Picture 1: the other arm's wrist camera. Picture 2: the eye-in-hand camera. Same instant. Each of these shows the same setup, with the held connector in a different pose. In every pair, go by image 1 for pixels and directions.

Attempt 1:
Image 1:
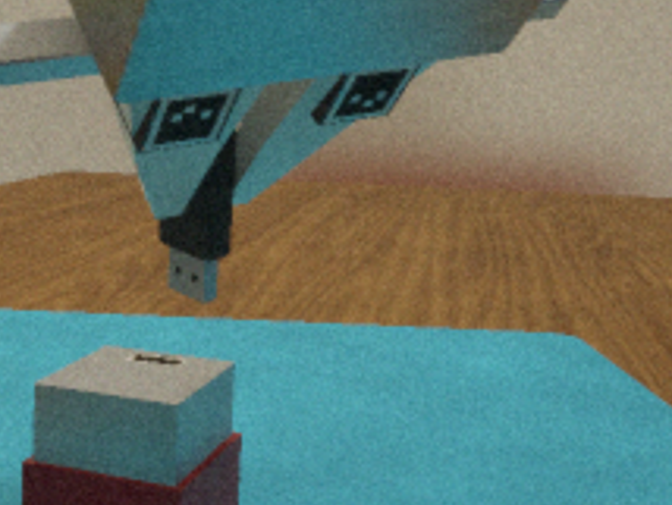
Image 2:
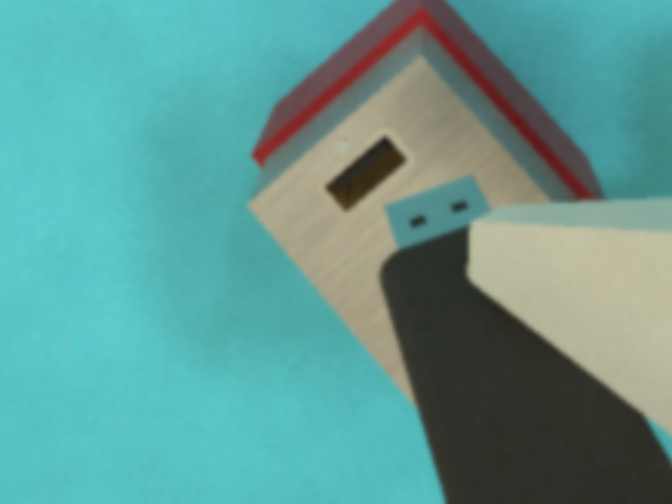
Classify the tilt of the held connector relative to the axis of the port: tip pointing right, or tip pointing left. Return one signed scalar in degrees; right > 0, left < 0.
0
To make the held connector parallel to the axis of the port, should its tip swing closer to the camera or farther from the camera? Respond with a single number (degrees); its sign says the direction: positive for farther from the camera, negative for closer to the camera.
-15
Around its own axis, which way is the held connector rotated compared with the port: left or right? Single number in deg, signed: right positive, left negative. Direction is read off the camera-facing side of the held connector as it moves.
-24
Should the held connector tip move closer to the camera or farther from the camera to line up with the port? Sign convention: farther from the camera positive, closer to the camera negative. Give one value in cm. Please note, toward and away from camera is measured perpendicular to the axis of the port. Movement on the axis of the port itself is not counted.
0.67
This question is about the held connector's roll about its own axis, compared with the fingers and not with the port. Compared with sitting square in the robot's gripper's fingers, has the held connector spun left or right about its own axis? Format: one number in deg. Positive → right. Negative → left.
18
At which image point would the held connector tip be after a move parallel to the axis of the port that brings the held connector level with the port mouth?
(189, 368)
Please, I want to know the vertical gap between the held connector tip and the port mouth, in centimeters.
1.86

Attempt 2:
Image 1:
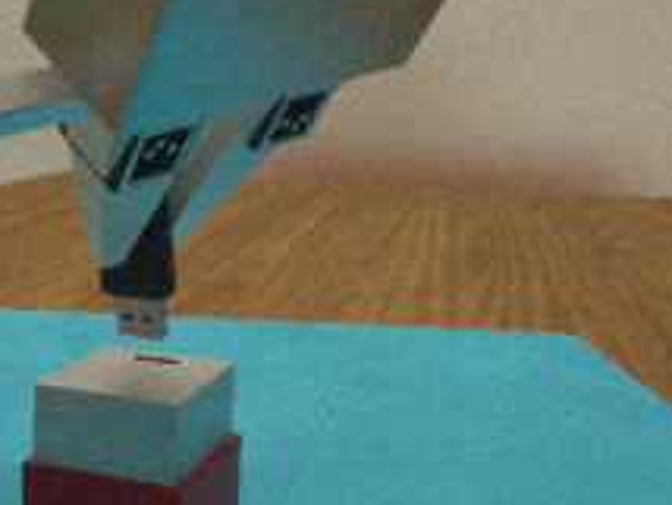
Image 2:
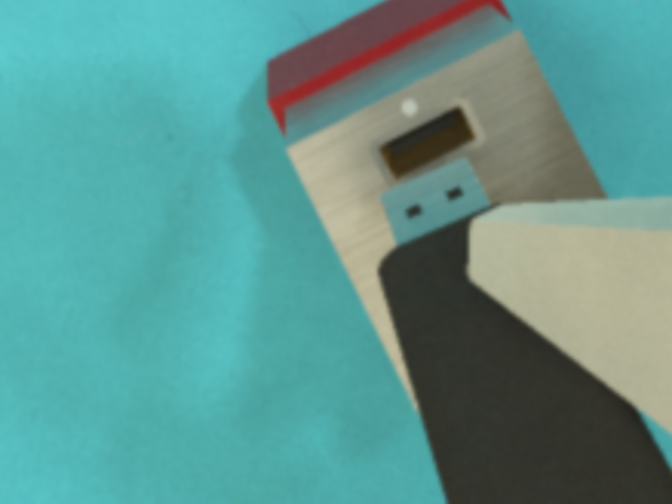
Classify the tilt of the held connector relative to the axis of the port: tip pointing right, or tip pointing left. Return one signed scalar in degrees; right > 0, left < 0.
7
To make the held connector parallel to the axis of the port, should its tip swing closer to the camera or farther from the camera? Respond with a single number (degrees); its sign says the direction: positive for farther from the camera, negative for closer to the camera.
-14
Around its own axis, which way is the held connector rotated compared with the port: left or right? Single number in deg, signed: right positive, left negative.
-3
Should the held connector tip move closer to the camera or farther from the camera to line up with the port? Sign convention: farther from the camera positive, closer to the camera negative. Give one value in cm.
0.16
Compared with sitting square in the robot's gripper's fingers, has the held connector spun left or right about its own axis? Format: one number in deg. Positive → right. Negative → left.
23
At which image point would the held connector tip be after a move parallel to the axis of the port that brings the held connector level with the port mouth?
(143, 361)
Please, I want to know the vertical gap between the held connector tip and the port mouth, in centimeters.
0.68
